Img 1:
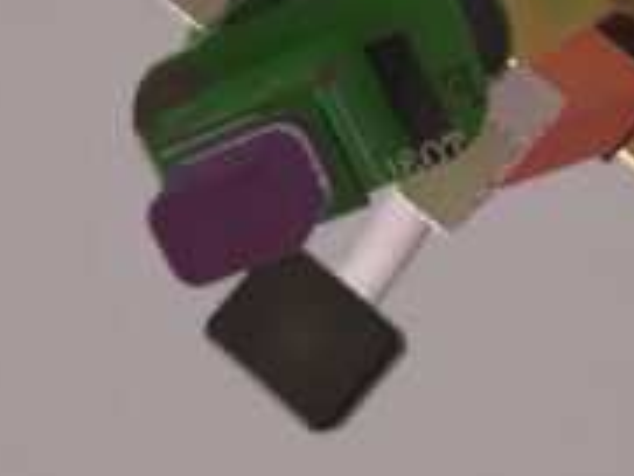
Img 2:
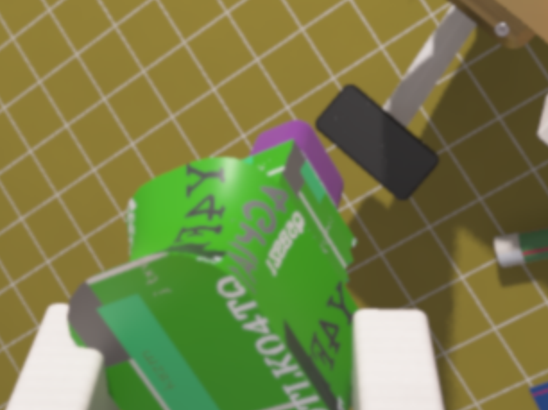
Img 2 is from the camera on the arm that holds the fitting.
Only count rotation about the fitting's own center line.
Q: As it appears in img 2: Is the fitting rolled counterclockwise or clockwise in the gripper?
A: Counterclockwise
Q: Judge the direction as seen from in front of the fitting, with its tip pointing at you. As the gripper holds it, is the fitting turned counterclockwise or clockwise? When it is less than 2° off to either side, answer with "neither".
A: Clockwise
